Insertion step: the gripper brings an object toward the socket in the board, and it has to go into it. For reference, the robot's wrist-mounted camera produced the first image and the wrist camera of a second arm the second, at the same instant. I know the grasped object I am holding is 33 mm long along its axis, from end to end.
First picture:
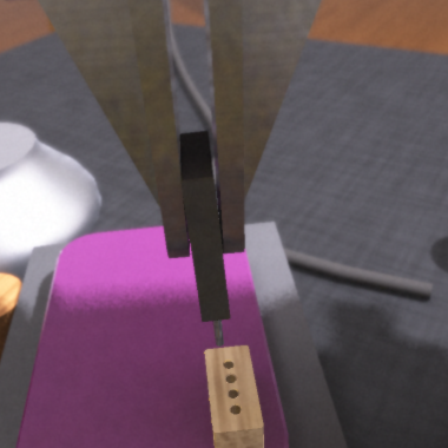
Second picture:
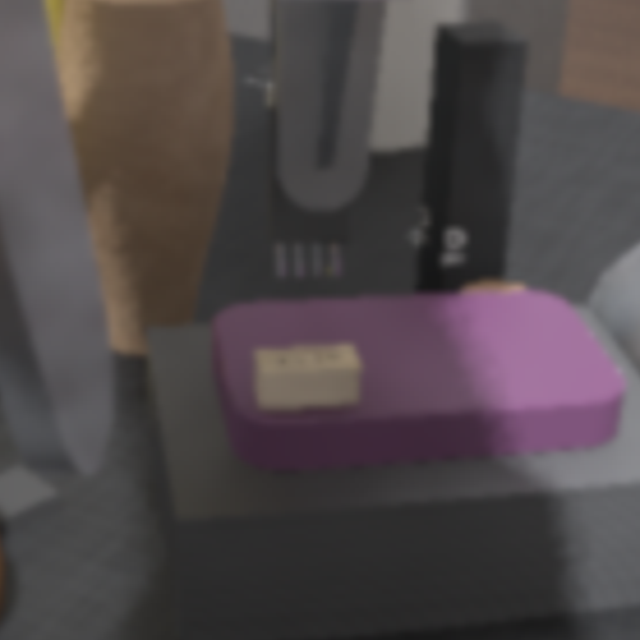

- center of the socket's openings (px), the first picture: (232, 385)
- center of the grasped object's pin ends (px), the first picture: (217, 320)
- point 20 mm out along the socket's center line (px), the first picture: (226, 305)
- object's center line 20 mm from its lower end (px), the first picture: (205, 226)
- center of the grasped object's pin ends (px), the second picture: (306, 274)
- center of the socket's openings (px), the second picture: (307, 358)
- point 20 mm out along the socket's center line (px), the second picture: (311, 265)
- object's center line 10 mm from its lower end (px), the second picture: (307, 225)
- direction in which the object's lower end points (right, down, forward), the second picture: [-0.07, 0.93, 0.37]
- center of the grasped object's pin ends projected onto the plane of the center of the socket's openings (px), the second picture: (303, 354)
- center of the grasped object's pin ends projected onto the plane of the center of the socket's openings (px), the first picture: (222, 388)
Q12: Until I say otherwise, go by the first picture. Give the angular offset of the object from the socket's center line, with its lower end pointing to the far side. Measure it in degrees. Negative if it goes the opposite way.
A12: 0
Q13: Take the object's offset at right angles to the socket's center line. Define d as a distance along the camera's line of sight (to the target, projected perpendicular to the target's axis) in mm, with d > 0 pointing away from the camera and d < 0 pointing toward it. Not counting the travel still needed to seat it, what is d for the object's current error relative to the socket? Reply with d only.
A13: -1
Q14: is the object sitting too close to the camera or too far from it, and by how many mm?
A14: too close to the camera, 1 mm
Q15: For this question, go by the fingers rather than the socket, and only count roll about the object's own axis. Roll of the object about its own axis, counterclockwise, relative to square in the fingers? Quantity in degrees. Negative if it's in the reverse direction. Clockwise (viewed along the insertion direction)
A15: 0
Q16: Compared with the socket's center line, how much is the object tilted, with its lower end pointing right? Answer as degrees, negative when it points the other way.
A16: 2
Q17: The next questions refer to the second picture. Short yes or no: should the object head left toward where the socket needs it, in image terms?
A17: No
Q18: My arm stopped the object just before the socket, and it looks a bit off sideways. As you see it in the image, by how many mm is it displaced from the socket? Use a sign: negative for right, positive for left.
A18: +1 mm
